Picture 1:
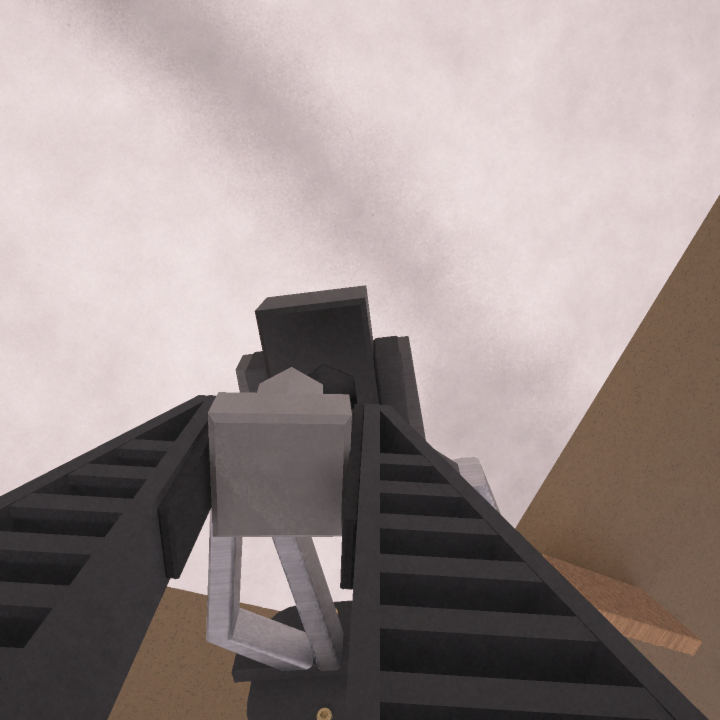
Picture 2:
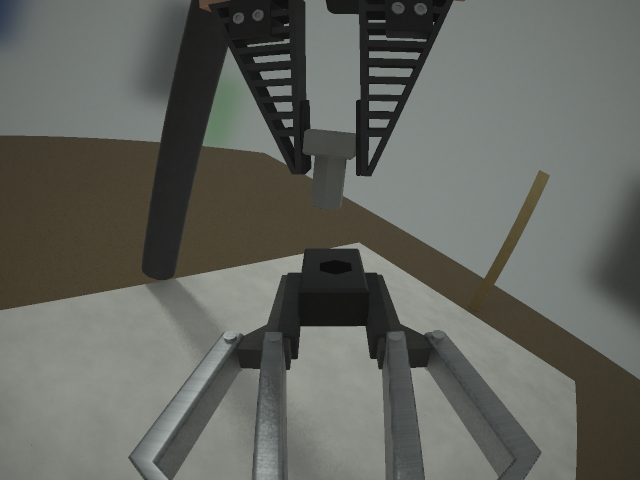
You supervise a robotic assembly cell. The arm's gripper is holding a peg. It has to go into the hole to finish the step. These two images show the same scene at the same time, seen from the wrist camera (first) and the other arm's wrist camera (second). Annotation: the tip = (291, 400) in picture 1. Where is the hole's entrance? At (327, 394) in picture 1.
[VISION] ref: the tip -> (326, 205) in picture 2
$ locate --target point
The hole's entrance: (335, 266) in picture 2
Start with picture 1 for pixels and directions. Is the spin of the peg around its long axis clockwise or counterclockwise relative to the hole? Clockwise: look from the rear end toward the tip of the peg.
clockwise
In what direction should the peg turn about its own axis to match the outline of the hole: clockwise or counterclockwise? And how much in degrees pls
counterclockwise, 10°
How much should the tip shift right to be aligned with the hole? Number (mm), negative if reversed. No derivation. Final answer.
7.2
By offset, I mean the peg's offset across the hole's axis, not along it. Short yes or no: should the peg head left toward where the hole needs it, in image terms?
No
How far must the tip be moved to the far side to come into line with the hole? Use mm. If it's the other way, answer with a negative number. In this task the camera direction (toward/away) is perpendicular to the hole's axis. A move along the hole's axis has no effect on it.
6.7
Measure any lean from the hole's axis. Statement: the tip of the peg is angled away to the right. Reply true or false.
false
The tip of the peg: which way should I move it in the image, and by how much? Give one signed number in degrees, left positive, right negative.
-5°
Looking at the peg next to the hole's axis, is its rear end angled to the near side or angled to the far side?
near side
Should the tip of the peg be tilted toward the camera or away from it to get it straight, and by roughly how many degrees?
Toward the camera, 3°
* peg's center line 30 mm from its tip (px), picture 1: (280, 477)
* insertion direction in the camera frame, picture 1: [0.03, -0.32, 0.95]
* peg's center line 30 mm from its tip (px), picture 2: (333, 133)
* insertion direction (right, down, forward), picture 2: [0.00, 0.94, 0.33]
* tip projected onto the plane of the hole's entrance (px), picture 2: (326, 258)
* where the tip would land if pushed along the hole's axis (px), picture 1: (306, 361)
